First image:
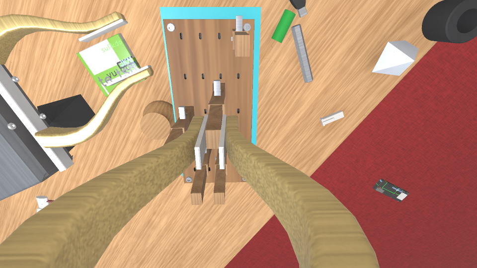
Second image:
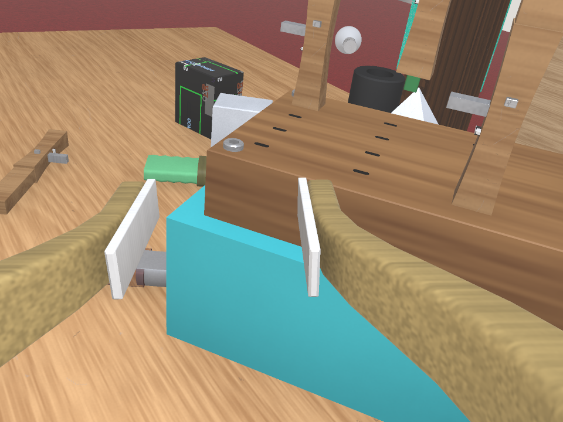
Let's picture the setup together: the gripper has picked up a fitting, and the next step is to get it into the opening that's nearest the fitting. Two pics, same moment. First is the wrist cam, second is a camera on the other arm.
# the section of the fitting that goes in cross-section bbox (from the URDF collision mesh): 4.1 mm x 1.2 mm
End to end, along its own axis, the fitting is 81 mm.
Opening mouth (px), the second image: (382, 138)
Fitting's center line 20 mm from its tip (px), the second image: (429, 21)
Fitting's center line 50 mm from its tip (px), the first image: (216, 112)
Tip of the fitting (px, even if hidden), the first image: (219, 87)

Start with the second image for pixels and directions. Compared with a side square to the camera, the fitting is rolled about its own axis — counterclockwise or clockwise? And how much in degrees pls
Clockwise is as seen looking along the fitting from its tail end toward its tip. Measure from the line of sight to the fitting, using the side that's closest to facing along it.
Hard to tell from this view: somewhere between 18° clockwise and 17° counterclockwise. A closer look or another angle would help.

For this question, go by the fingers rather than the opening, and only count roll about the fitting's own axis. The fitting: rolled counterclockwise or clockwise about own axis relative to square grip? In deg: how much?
Unclear from this view: probably between 26° clockwise and 8° counterclockwise. I'd look again from closer, or from another side.

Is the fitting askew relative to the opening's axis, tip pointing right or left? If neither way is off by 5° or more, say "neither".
neither

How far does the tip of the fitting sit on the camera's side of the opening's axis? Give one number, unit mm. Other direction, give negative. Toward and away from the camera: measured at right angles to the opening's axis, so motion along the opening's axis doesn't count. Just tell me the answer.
1.0

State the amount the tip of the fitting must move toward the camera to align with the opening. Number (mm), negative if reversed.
-1.0
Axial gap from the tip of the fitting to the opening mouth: 17.0 mm
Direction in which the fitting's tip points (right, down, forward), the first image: [-0.04, -0.45, 0.89]
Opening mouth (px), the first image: (220, 76)
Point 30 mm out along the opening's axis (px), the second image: (404, 43)
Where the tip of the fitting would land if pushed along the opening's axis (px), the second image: (396, 142)
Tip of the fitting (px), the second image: (409, 90)
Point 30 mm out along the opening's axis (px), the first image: (218, 85)

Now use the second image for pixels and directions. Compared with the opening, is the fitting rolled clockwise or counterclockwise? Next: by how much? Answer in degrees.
Can't tell exactly from this view: somewhere between 18° clockwise and 17° counterclockwise. A closer look or another angle would help.
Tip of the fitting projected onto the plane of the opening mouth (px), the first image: (220, 82)
